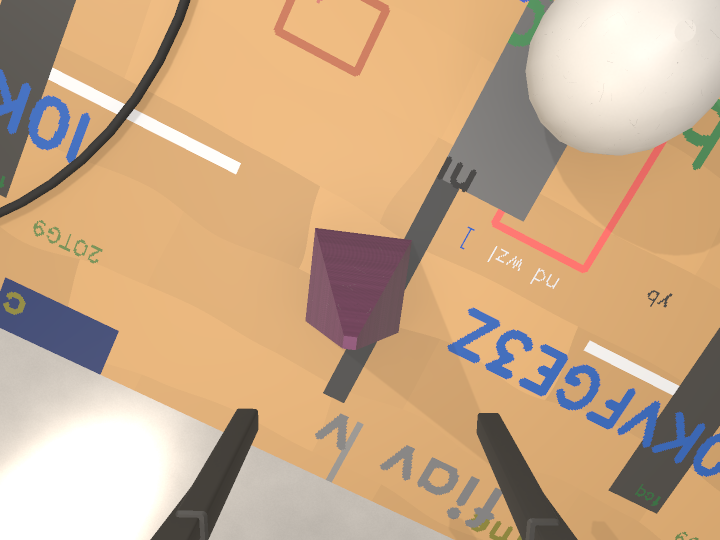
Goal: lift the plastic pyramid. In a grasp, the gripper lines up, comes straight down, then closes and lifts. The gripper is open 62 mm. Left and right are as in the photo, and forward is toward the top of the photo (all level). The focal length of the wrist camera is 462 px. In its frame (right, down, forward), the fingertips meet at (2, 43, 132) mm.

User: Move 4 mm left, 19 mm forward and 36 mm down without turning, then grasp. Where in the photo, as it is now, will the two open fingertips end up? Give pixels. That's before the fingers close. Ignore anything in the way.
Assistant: (268, 319) and (442, 321)

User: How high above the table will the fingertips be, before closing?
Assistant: 71 mm

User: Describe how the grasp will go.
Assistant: It's held firmly, and lifts cleanly.
